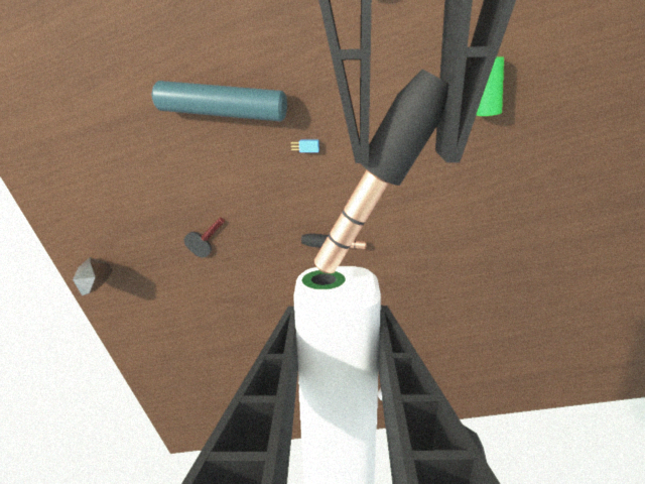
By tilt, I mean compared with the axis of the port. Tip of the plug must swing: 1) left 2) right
2
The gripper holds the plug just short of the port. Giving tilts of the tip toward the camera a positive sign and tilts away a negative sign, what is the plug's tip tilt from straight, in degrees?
-4°
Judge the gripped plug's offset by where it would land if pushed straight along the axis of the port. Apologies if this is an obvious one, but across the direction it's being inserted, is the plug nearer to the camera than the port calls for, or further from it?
nearer
